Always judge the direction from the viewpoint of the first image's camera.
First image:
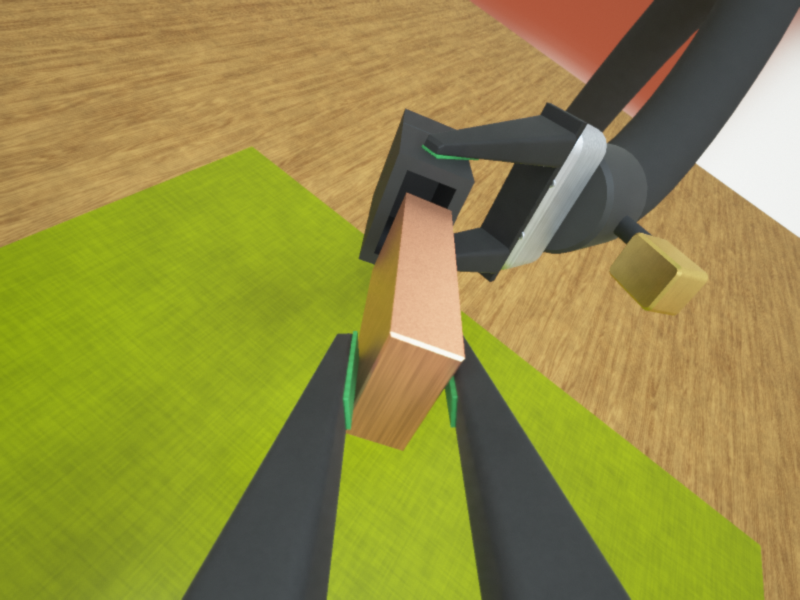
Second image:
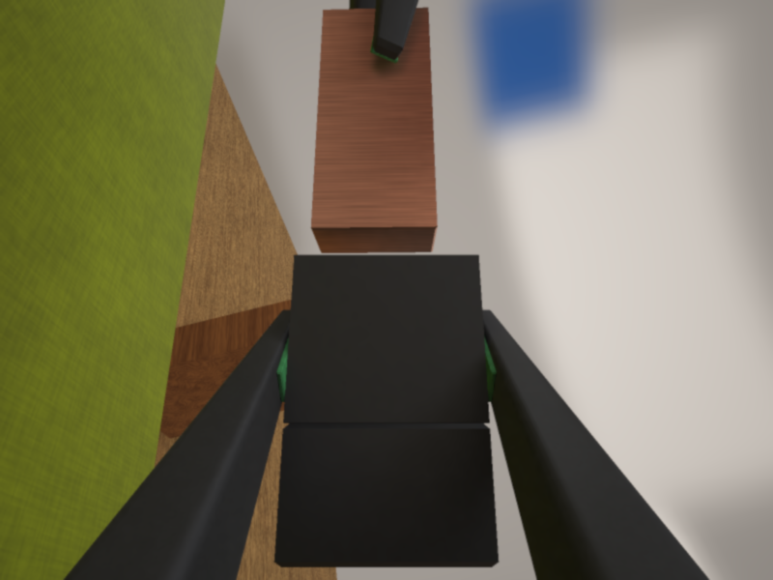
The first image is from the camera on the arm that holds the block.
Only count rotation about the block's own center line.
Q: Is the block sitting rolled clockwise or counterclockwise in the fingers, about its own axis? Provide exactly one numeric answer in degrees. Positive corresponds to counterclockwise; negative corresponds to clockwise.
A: -23
